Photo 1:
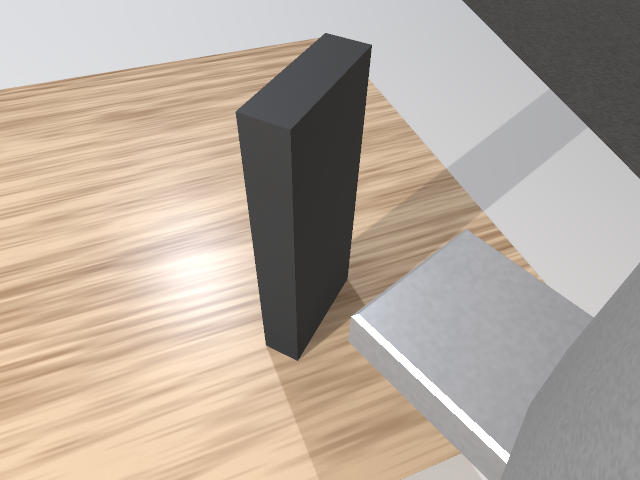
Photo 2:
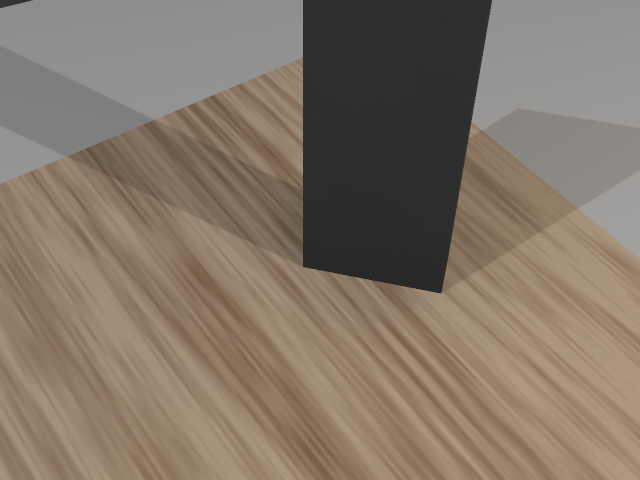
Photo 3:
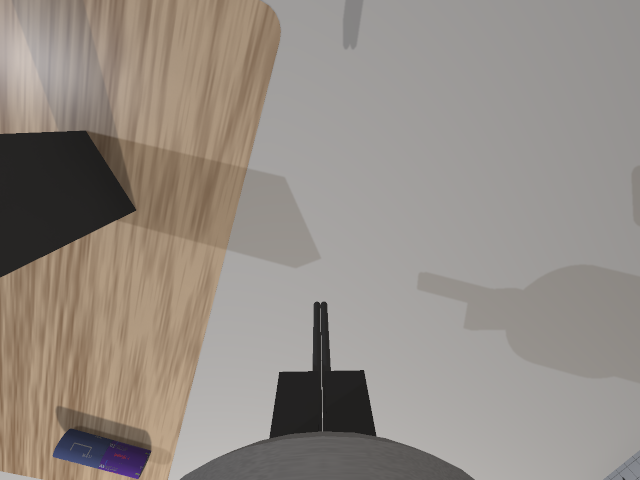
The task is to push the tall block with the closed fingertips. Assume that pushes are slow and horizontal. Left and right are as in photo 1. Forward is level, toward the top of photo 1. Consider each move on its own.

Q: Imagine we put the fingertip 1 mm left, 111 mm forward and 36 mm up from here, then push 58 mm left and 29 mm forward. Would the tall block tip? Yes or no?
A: Yes

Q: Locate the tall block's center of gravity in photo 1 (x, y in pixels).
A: (309, 222)

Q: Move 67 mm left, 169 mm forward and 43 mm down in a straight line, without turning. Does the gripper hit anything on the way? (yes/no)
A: yes
